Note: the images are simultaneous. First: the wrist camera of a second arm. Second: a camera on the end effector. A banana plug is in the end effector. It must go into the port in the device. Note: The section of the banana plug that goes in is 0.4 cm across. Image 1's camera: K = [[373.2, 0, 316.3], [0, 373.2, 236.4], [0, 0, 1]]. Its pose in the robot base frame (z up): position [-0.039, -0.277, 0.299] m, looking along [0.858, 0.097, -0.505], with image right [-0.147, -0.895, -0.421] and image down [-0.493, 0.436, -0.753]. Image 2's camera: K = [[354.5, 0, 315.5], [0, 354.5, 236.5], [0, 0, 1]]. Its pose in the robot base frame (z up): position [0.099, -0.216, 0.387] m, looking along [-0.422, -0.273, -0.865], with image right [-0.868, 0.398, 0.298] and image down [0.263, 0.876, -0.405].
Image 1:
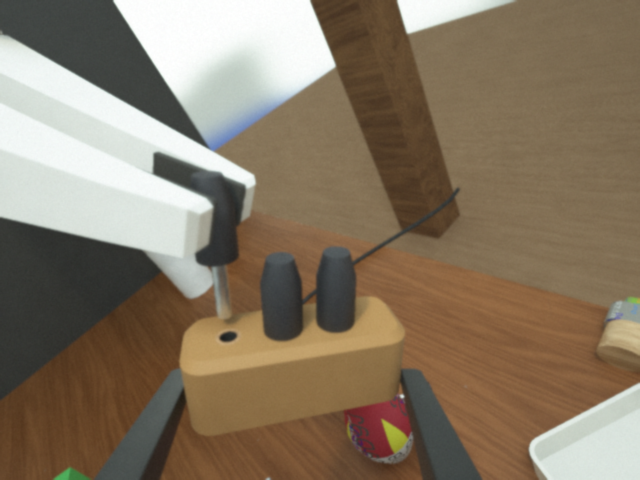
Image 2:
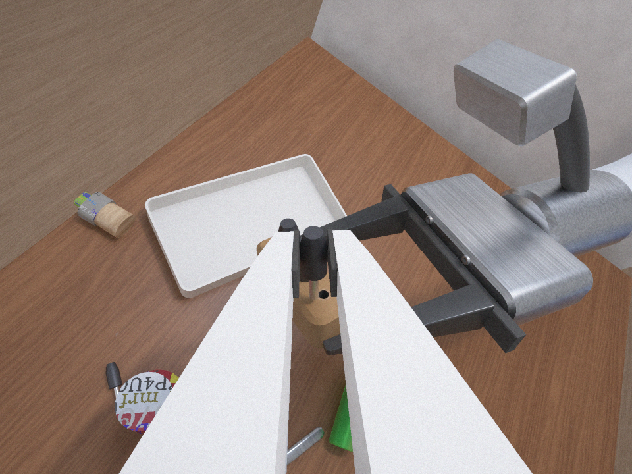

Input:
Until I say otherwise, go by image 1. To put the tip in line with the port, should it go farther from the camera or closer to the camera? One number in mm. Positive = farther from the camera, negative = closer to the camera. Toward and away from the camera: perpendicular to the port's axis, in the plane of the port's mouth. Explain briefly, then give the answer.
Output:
Image 1: tip at (225, 316), port at (228, 336)
Image 2: tip at (314, 297), port at (323, 294)
Let g be the gap along the axis, d the offset away from image 1's camera, and s the offset to the right in image 1
s ≈ -0.2 mm
In image 1 it looks 5.4 mm out along the axis: 0.8 g + 0.6 d = 5.4
In image 2 it looks -1.2 mm out along the axis: 0.59 g - 0.51 d + 0.63 s = -1.2
Solving: g = 2.8 mm, d = 5.3 mm
=> -5.3
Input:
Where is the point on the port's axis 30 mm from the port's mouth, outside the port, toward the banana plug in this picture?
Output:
(215, 230)
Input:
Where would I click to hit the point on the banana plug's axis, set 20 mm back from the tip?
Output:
(216, 249)
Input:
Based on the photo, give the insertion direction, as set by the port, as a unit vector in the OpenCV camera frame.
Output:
[0.01, 0.92, 0.40]
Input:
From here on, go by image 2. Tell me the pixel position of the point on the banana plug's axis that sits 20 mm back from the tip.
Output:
(313, 267)
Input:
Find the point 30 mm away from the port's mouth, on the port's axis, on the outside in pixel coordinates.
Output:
(324, 248)
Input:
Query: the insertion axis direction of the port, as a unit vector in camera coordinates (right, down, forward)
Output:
[0.00, 0.71, 0.70]
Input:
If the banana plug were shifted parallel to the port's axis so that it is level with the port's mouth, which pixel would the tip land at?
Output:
(314, 300)
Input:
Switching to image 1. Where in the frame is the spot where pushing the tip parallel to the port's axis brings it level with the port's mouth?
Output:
(226, 324)
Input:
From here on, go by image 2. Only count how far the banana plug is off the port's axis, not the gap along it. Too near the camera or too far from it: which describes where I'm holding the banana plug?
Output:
Too near the camera.
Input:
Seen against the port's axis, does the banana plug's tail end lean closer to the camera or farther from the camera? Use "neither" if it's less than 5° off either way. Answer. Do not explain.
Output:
neither
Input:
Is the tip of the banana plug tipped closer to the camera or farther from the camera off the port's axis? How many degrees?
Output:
0°
